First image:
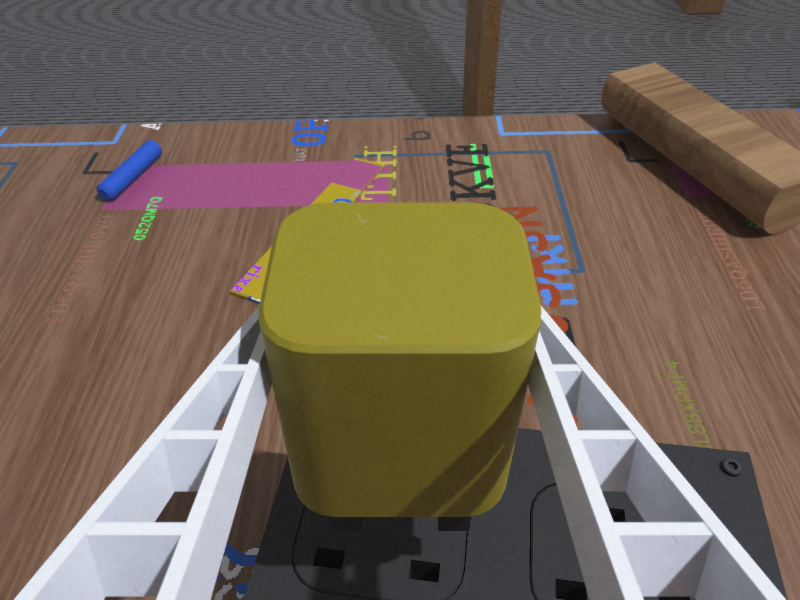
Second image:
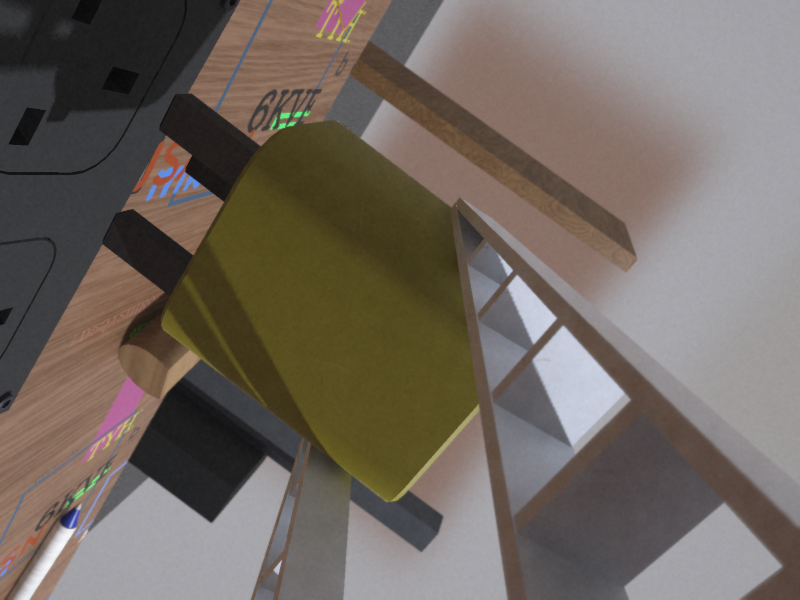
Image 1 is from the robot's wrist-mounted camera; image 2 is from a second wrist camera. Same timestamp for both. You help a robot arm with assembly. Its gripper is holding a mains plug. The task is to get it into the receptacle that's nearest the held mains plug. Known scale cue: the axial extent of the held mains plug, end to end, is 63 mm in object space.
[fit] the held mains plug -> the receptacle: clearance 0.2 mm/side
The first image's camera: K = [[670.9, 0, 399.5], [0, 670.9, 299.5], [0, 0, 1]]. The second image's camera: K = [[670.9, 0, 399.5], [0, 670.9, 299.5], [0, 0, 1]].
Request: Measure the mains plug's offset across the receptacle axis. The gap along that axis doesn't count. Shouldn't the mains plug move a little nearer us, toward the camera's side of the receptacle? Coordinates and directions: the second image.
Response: Yes
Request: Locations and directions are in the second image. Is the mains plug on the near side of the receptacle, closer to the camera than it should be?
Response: No
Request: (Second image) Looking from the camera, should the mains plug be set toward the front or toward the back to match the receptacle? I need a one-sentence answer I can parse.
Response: It should be set toward the front.
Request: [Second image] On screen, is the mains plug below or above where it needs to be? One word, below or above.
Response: below
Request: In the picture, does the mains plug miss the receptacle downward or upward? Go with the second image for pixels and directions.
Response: It misses downward in the picture.
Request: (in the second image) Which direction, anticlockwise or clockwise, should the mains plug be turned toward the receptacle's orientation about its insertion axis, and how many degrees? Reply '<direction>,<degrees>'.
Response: clockwise,8
